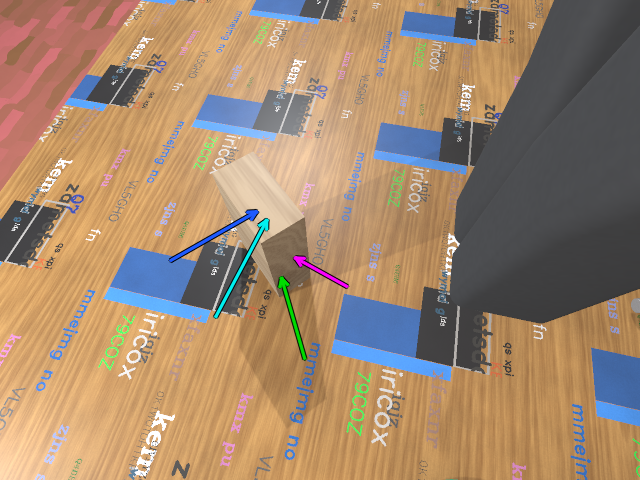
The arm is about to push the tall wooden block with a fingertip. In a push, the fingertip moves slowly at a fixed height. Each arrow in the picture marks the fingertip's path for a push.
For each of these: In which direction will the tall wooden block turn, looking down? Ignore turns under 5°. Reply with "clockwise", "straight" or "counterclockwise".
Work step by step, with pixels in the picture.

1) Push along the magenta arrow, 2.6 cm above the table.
Center of mass: [267, 232]
Path: [346, 286] to [295, 257]
The line of the push goes through the center of mass.
That leaves almost no lever to turn it.
Answer: straight
